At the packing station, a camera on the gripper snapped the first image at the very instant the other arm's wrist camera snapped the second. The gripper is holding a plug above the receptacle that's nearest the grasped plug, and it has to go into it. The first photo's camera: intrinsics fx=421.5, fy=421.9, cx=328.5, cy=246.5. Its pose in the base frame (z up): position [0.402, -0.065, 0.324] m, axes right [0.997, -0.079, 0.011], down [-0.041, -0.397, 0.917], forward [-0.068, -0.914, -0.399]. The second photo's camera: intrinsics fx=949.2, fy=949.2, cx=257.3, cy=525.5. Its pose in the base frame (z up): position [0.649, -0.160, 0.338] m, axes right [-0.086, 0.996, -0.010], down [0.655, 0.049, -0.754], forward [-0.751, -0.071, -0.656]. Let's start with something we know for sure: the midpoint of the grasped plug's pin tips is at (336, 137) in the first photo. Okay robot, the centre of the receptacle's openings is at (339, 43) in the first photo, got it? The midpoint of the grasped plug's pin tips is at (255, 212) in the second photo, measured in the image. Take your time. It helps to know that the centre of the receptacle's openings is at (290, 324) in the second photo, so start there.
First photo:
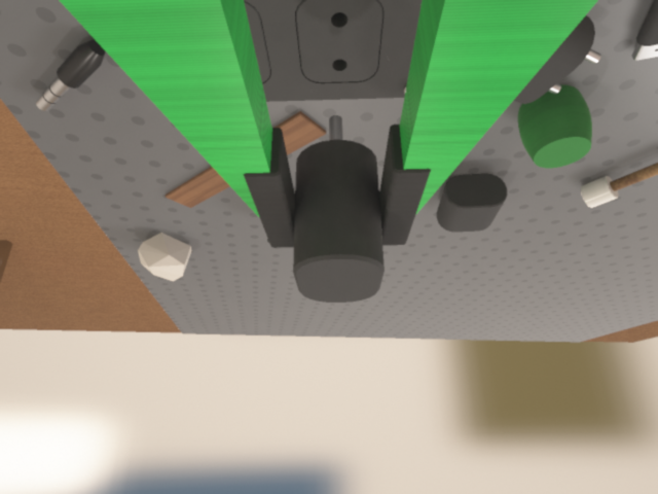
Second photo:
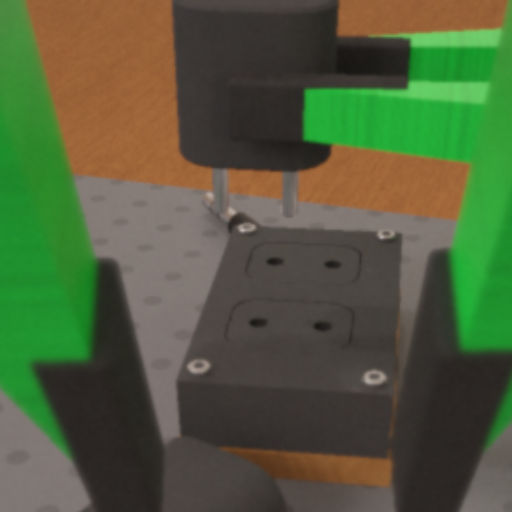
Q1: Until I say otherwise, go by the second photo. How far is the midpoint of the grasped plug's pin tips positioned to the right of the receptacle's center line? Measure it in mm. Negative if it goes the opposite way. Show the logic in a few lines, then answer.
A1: Leading end at (255, 212), receptacle at (290, 324)
Gap along the axis ≈ 32.6 mm
Pushed straight in, it lands at (256, 319)
Its miss has a component of 33.9 px left
Scale that way ≈ 3.38 px/mm
Offset = 33.9 / 3.38 = 10.0 mm
Answer: -10.0
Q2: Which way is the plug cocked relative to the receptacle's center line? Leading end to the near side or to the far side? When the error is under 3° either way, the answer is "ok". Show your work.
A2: If it were straight, the plug would be seen about 67° from end-on
It's seen about 67° from end-on
Its back end leans 67 - 67 = 0°
Answer: ok
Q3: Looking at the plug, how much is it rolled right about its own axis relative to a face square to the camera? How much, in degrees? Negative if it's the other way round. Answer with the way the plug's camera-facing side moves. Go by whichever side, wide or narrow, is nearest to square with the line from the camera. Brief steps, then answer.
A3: Across its leading end, its midline runs from (213, 210) to (297, 215)
Square to the camera, that would run from (213, 212) to (297, 212)
So it's rolled about 8° left
Answer: -8
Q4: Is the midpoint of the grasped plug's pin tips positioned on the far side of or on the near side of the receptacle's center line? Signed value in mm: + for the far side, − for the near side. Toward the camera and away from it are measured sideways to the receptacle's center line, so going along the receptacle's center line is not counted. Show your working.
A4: The second photo: leading end at (255, 212), receptacle at (290, 324)
The first photo: leading end at (336, 137), receptacle at (339, 43)
Let g be the gap along the axis, d the offset away from the second photo's camera, and s the offset to the right in the second photo
s ≈ -10.0 mm
In the second photo it looks 29.9 mm out along the axis: 0.87 g + 0.49 d + 0.01 s = 29.9
In the first photo it looks -2.1 mm across the axis (right is positive): -0.99 d - 0.1 s = -2.1
Solving: g = 32.7 mm, d = 3.1 mm
Answer: 3.1
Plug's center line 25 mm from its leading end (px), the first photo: (337, 200)
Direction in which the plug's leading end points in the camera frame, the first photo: [-0.01, -0.91, 0.41]
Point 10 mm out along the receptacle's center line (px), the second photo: (290, 293)
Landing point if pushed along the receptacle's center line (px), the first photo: (334, 67)
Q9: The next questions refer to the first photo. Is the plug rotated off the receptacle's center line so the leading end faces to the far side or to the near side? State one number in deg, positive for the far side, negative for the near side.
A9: 1
